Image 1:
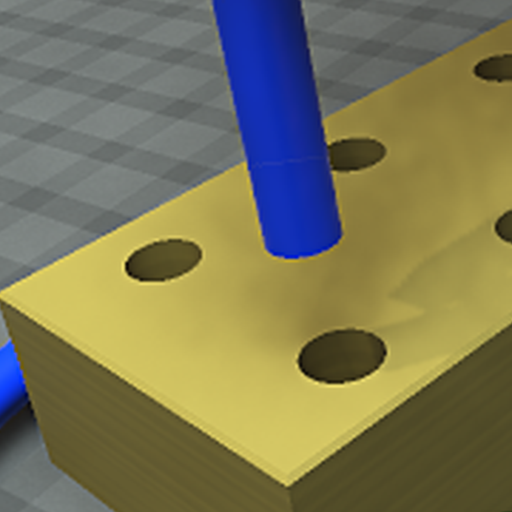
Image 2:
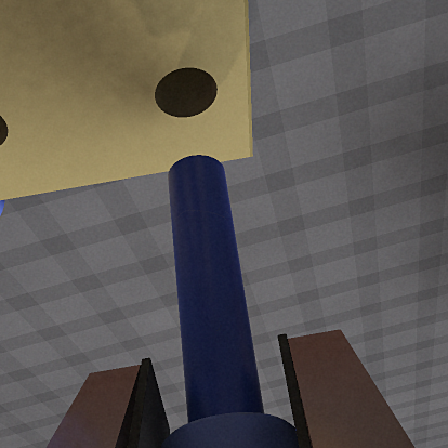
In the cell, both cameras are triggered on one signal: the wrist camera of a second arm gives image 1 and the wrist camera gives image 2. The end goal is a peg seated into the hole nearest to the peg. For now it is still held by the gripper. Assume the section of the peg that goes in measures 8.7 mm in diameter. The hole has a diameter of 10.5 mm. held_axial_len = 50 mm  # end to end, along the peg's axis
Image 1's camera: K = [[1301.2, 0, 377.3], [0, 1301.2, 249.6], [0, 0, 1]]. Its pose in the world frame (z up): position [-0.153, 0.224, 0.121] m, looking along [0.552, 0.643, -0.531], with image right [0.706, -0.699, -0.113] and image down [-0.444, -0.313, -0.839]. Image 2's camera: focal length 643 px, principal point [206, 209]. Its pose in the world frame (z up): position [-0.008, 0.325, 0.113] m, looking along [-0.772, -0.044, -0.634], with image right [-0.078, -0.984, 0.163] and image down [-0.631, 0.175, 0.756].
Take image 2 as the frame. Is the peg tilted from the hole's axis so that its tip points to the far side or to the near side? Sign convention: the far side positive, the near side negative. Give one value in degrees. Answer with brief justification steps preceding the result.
Tip at [196, 175]
30 mm back along its center line: [218, 353]
If it were straight, that would be at [234, 353]
The difference has a component of 2.4 px to the near side
At about 3.79 px/mm, that's 2.4 / 3.79 = 0.6 mm
Its back end leans asin(0.6 / 30) = 1° that way, so its tip points to the far side
So: 1
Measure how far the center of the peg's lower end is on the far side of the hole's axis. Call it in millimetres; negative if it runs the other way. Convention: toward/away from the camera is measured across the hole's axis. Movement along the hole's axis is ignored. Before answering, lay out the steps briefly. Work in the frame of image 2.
Image 2: tip at [196, 175], hole at [186, 93]
Image 1: tip at [303, 238], hole at [342, 355]
Let g be the gap along the axis, d the offset away from image 2's camera, and s the offset to the right in image 2
s ≈ -1.2 mm
In image 2 it looks 12.3 mm out along the axis: 0.65 g + 0.76 d + 0.01 s = 12.3
In image 1 it looks 13.3 mm out along the axis: 0.8 g - 0.39 d - 0.45 s = 13.3
Solving: g = 16.8 mm, d = 1.8 mm
So: 1.8
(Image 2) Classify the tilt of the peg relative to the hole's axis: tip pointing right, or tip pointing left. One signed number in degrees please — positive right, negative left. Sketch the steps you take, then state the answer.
Tip at [196, 175]
30 mm back along its center line: [218, 353]
If it were straight, that would be at [234, 353]
The difference has a component of 15.3 px left
At about 8.23 px/mm, that's 15.3 / 8.23 = 1.9 mm
Its back end leans asin(1.9 / 30) = 4° that way, so its tip points right
So: 4
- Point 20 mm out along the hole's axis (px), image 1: [318, 208]
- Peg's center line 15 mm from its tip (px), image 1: [278, 113]
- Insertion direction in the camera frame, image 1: [0.11, 0.84, 0.53]
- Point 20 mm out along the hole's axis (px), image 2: [205, 181]
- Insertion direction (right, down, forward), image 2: [-0.16, -0.76, 0.63]
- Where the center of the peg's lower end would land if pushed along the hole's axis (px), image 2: [181, 103]
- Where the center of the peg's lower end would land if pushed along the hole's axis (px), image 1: [324, 360]
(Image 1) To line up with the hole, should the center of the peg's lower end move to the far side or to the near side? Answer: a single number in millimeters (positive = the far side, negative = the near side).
0.3
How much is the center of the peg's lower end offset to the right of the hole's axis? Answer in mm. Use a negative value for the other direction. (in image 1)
-2.1
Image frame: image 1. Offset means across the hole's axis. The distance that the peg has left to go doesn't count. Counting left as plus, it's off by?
2.1 mm
